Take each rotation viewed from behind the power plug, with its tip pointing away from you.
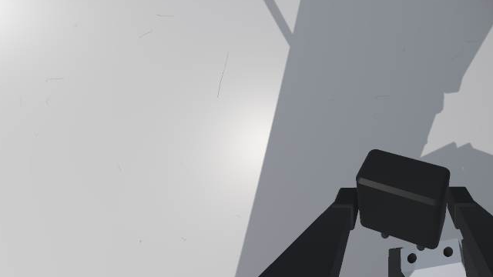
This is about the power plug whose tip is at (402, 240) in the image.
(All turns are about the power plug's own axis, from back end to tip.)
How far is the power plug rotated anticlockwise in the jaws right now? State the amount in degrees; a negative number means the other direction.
-20.0
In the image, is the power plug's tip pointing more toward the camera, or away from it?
Away
